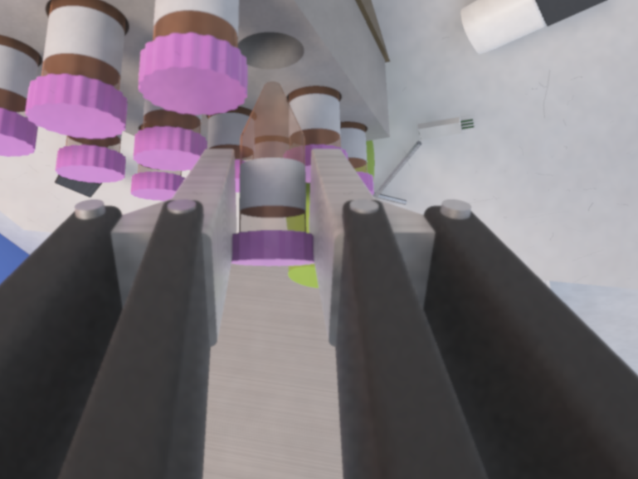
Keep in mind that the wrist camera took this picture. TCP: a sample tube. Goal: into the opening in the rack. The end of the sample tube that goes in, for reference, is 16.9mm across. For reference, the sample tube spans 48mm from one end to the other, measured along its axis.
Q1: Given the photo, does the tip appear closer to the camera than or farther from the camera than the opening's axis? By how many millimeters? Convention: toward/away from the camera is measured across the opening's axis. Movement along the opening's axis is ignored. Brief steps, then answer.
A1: Tip at (272, 85), opening at (269, 52)
Gap along the axis ≈ 9.8 mm
Pushed straight in, it lands at (272, 52)
Its miss has a component of 0.5 px farther from the camera
Scale that way ≈ 1.96 px/mm
Offset = 0.5 / 1.96 = 0.3 mm
Answer: 0.3 mm farther
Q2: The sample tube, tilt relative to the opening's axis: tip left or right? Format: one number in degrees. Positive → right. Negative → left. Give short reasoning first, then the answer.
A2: Tip at (272, 85)
30 mm back along its center line: (272, 192)
If it were straight, that would be at (272, 192)
The difference has a component of 0.1 px right
At about 3.92 px/mm, that's 0.1 / 3.92 = 0.0 mm
Its rear end leans asin(0.0 / 30) = 0° that way
Answer: 0
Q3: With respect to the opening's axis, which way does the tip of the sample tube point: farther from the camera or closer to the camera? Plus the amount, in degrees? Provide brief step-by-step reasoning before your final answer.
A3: Tip at (272, 85)
30 mm back along its center line: (272, 192)
If it were straight, that would be at (272, 192)
The difference has a component of 0.0 px farther from the camera
At about 0.91 px/mm, that's 0.0 / 0.91 = 0.0 mm
Its rear end leans asin(0.0 / 30) = 0° that way
Answer: 0 degrees
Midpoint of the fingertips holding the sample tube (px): (272, 191)
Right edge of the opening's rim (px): (304, 52)
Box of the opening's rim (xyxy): [235, 31, 304, 69]
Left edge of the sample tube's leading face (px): (264, 85)
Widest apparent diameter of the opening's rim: 69 px
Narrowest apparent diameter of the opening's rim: 37 px
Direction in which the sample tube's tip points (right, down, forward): [0.00, -0.97, 0.23]
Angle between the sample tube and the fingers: 54 degrees
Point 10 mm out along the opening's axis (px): (269, 85)
